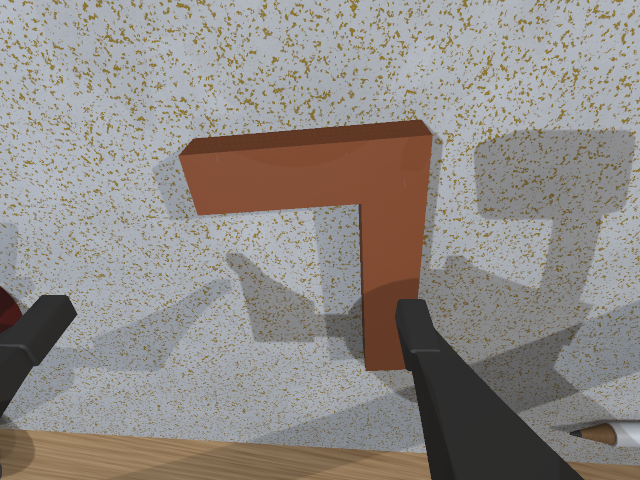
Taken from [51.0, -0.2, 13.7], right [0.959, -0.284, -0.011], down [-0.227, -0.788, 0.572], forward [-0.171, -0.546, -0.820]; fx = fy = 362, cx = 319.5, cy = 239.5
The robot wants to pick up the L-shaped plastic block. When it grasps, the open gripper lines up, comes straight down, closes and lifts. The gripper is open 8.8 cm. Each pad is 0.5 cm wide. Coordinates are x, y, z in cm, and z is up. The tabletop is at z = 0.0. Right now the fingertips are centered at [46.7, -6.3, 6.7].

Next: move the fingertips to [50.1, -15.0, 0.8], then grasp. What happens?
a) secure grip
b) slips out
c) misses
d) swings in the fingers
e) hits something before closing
a
